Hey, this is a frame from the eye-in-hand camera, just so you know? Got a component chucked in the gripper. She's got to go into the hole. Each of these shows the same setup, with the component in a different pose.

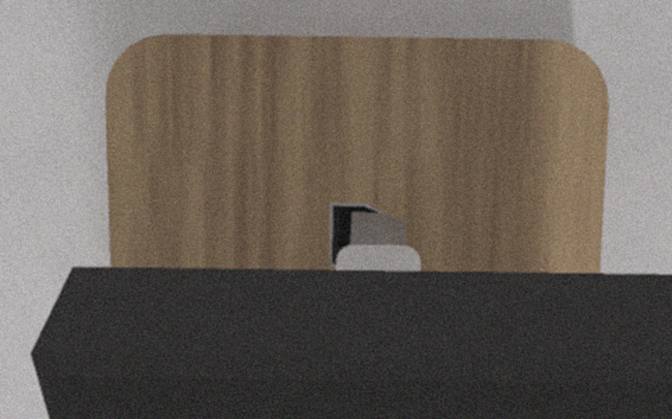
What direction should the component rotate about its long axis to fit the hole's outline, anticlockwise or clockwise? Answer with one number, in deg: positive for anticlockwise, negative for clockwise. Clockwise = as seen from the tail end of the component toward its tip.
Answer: 0
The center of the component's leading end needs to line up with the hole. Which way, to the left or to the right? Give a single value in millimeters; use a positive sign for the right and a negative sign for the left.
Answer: -3.3
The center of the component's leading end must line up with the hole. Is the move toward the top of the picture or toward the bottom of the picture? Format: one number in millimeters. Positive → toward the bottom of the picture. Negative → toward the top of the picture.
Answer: -0.2
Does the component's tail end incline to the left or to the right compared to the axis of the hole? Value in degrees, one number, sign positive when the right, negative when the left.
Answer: 2
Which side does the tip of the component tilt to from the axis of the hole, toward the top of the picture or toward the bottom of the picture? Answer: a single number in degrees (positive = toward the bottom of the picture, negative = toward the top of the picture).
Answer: -30
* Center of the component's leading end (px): [379, 237]
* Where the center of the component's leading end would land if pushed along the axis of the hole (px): [381, 237]
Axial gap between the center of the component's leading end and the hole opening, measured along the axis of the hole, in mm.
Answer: Hard to tell from nearly end-on: probably 0 to 11 mm. A side view would help.

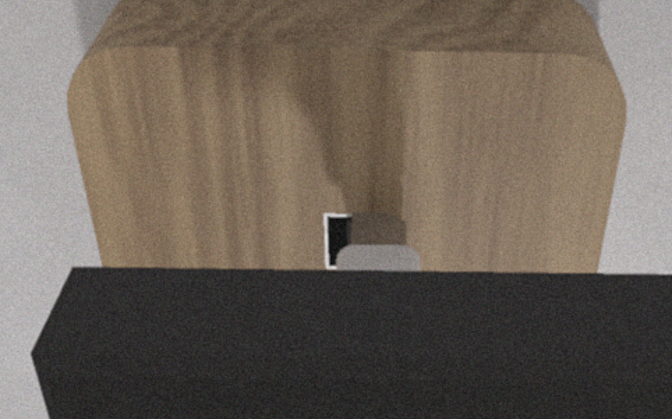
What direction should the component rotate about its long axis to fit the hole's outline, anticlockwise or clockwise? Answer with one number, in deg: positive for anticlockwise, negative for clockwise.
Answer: 0
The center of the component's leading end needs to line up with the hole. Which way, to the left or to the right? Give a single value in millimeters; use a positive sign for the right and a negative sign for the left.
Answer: -3.4
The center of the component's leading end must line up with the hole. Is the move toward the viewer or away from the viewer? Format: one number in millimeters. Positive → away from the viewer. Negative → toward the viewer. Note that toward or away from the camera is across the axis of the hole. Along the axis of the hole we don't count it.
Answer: 3.2
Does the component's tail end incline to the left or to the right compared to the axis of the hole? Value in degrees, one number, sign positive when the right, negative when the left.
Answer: 0
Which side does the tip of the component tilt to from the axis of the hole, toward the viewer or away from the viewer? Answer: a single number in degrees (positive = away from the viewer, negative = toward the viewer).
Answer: 2
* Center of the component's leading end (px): [379, 237]
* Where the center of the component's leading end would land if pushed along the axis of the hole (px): [379, 223]
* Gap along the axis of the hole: 3.6 mm
